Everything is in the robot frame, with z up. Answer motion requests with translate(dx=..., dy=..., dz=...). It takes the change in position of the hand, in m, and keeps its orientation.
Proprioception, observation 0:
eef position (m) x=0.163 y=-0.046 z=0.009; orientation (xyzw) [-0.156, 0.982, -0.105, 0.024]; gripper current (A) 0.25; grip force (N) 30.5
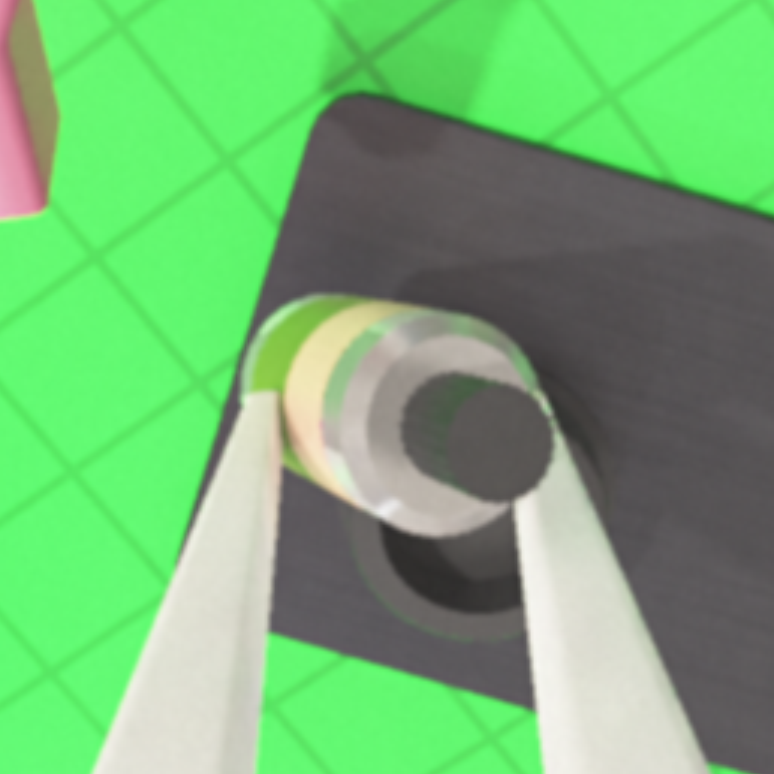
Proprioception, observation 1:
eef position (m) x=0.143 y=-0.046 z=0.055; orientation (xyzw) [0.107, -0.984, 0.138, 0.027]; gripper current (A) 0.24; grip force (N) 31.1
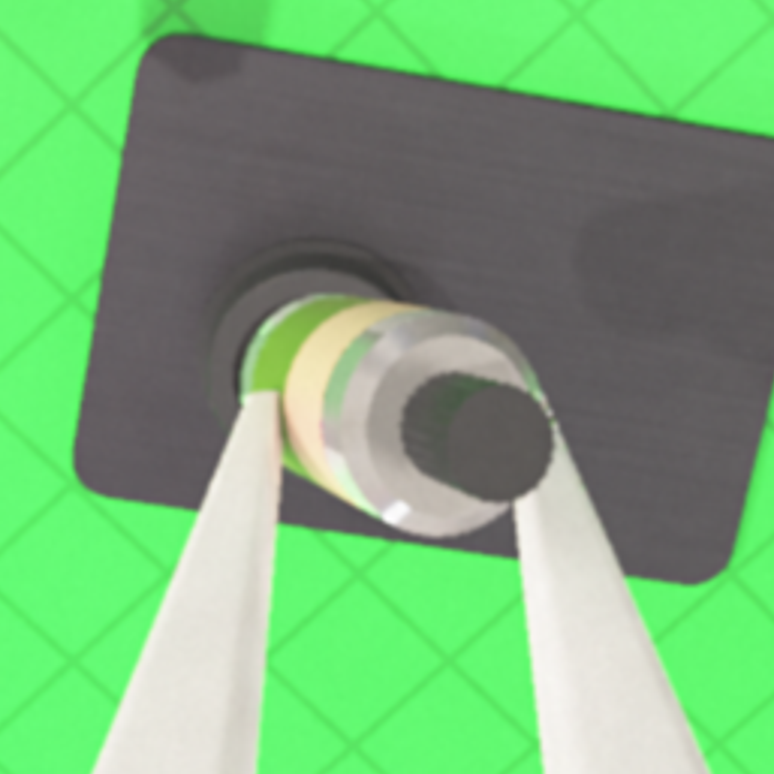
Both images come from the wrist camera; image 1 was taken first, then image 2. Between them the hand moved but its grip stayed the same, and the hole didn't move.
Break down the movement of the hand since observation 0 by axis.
x=-0.020 y=0.000 z=0.046

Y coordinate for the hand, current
-0.046

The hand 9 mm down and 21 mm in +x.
translate(dx=0.021, dy=0.000, dz=-0.009)
